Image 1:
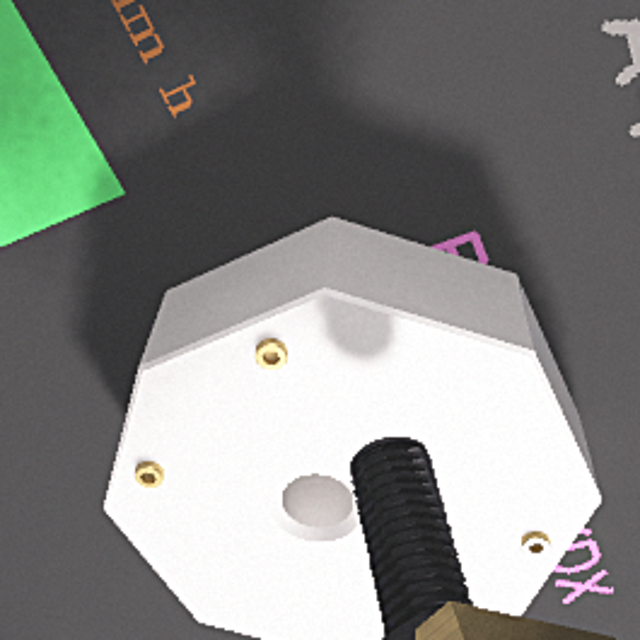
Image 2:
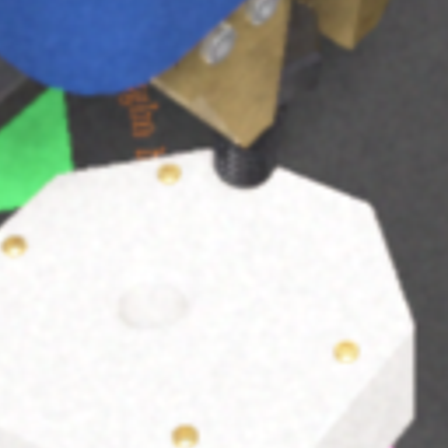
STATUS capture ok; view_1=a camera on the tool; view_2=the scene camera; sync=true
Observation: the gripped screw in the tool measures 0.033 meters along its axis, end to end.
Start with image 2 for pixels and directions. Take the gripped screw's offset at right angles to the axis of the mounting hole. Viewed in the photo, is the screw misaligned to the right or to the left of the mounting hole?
Right
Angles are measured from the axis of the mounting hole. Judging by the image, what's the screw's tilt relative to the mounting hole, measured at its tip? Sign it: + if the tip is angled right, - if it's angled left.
-7°
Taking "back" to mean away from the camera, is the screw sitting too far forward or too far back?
too far back
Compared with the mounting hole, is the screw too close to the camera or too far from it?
Too far
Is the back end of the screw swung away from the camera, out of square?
No
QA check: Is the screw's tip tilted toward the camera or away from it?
The tip is tilted 14° away from the camera.
